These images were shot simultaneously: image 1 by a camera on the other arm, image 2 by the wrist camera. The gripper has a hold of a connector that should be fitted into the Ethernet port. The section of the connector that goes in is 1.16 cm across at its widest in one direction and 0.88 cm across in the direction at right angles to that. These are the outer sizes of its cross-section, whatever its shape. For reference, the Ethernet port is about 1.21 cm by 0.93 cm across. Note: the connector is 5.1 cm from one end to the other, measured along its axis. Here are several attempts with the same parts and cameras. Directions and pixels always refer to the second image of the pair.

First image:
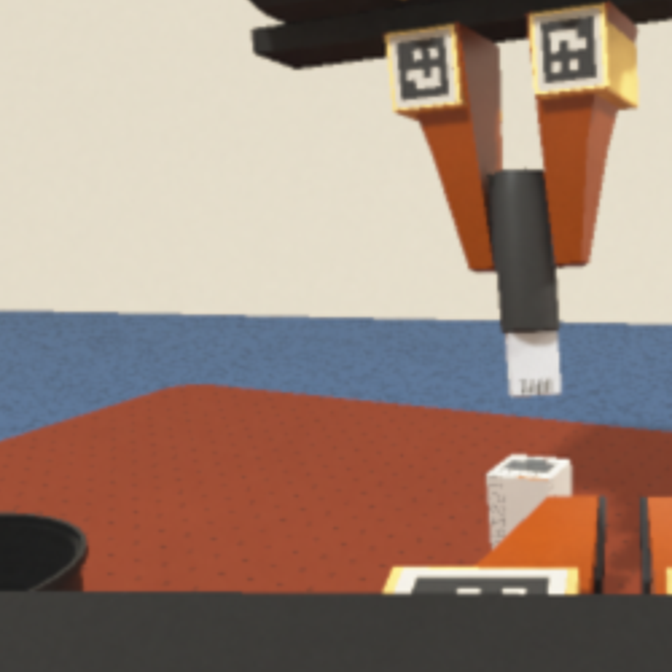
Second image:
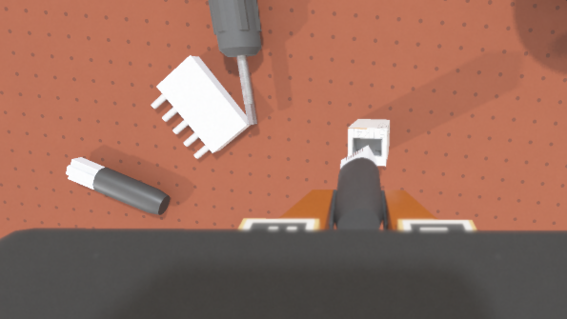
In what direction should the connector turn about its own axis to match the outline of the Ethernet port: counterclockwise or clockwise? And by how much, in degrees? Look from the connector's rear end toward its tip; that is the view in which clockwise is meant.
clockwise, 31°
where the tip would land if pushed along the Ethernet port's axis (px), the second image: (363, 152)
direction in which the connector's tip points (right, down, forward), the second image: [-0.03, -0.46, 0.89]

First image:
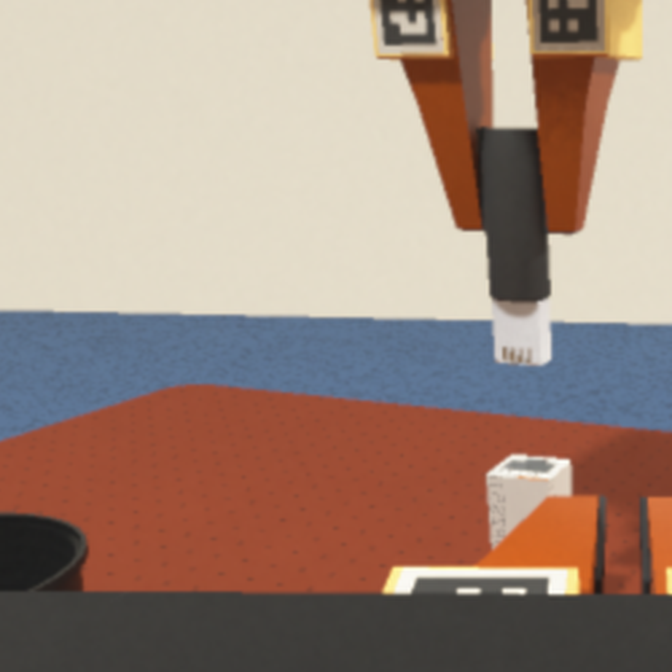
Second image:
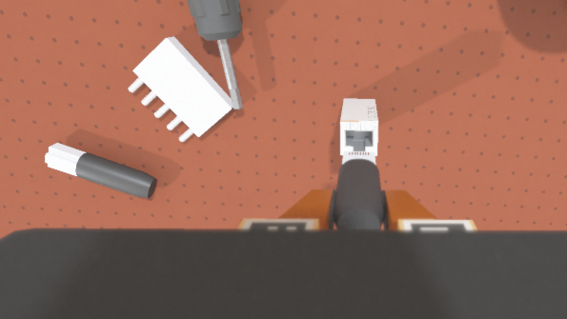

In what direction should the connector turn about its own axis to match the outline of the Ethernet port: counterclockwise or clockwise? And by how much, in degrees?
0°
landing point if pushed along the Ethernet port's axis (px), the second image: (359, 138)
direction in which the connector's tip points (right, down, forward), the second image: [-0.03, -0.46, 0.89]
